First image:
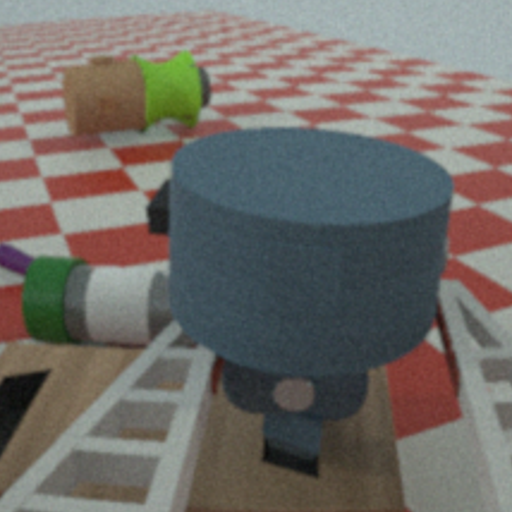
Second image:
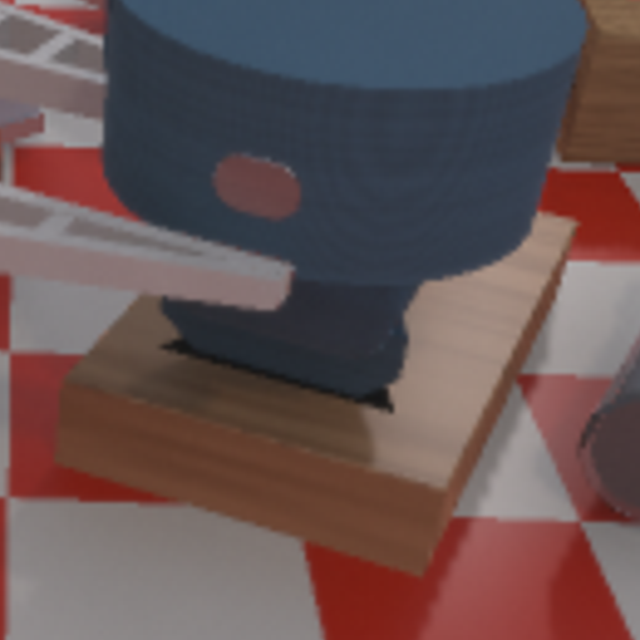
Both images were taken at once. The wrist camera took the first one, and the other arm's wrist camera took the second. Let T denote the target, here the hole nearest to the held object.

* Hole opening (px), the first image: [292, 423]
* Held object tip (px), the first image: [292, 421]
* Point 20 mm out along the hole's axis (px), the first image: [289, 338]
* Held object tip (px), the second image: [284, 359]
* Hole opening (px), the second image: [284, 362]
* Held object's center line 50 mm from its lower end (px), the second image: [338, 23]
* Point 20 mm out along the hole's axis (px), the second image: [307, 236]
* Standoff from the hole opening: 1 mm
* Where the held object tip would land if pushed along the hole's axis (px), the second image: [283, 362]
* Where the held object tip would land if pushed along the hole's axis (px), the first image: [292, 423]

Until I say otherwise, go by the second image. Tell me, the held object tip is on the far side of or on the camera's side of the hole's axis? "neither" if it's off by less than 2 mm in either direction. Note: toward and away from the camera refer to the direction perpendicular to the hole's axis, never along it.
neither

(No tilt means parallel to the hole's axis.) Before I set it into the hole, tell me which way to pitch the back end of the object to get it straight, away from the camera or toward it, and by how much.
Away from the camera by 5°

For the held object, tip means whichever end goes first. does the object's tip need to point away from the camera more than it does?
no
